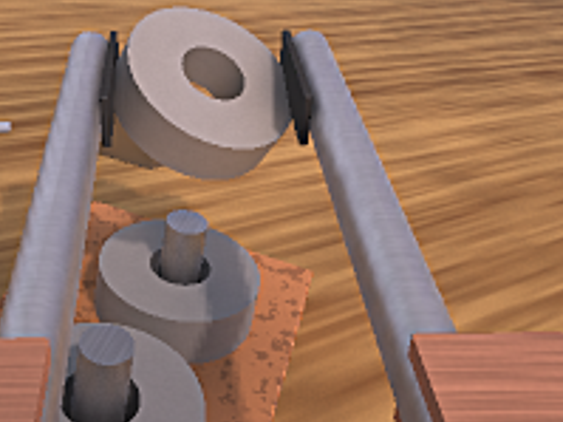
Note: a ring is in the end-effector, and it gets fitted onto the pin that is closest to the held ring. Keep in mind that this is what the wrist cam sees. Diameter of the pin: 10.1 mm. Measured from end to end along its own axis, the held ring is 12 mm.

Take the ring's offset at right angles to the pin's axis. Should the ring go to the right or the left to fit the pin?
It should go to the right.
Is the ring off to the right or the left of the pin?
It's off to the left.
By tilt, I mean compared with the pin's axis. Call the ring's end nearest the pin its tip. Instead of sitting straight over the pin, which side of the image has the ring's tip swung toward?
Left
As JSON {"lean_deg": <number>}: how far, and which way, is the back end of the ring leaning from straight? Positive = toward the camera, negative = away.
{"lean_deg": 23}
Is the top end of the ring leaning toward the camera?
Yes
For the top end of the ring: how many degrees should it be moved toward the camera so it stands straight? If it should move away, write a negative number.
-23°
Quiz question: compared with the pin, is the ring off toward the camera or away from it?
Away from it
